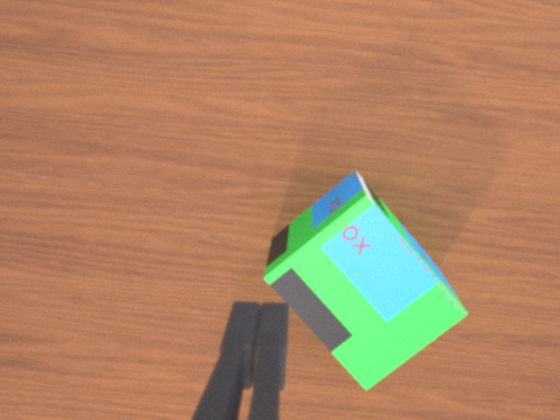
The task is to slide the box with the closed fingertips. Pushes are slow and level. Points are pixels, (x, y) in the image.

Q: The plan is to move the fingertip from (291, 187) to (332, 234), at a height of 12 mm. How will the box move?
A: It slides along with almost no turn.
